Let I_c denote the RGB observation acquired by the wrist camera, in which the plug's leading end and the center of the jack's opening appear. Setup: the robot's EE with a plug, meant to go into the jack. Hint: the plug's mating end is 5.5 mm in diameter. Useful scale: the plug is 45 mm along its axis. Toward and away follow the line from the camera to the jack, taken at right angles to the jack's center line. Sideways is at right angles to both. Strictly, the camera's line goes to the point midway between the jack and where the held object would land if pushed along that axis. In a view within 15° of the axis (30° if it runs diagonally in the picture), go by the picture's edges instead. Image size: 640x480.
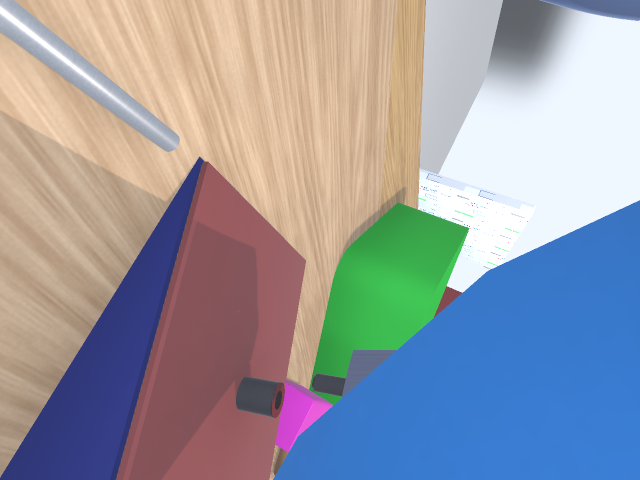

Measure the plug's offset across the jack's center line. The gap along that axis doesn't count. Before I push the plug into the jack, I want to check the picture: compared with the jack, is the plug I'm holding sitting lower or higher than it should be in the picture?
higher
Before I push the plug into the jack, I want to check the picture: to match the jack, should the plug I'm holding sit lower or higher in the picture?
lower
